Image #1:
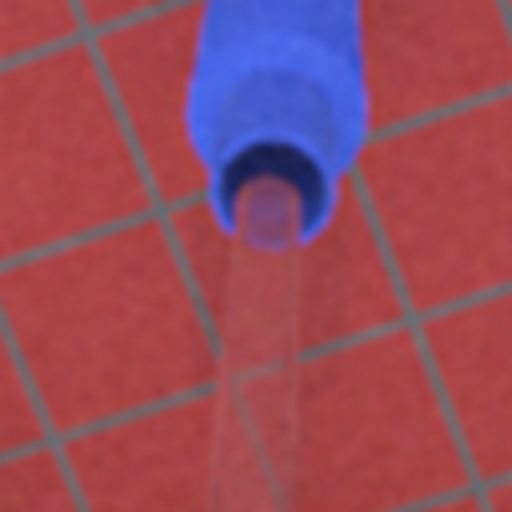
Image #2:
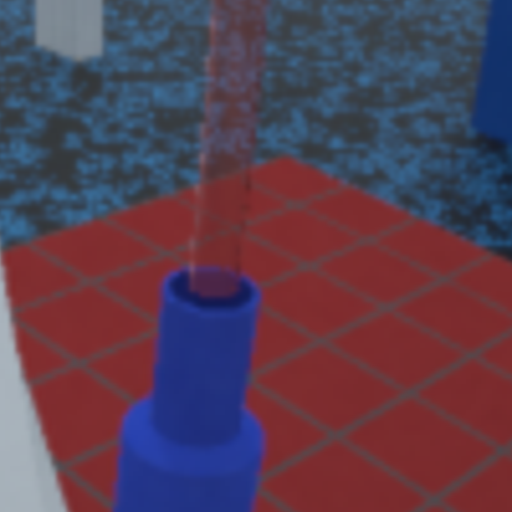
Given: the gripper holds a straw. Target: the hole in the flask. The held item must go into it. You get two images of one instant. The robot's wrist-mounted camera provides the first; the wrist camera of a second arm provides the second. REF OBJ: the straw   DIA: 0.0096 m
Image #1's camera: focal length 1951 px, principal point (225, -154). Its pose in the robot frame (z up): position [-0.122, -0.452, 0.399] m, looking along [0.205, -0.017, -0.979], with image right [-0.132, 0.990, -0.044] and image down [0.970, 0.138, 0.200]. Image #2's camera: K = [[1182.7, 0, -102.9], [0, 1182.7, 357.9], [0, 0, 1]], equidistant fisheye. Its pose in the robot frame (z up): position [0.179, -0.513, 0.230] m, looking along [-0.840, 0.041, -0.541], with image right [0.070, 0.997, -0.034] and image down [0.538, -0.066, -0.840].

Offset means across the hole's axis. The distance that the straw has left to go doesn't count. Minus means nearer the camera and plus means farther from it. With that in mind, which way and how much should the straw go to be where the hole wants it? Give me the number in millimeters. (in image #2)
+2.0 mm

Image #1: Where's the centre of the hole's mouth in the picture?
(272, 191)

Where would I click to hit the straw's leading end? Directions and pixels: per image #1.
(268, 207)

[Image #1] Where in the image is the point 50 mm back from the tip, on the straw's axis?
(259, 358)

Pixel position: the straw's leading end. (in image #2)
(213, 285)

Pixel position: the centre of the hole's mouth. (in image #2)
(211, 288)

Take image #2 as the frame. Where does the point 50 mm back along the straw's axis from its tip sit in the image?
(237, 33)

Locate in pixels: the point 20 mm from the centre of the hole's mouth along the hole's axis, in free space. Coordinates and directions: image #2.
(221, 194)

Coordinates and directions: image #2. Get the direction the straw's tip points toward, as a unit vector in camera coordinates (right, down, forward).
[0.03, 0.84, 0.54]

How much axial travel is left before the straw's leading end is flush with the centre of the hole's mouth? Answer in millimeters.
1.8 mm

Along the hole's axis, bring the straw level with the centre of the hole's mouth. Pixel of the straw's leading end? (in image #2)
(212, 293)

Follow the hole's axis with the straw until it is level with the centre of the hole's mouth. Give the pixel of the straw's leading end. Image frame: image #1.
(268, 203)
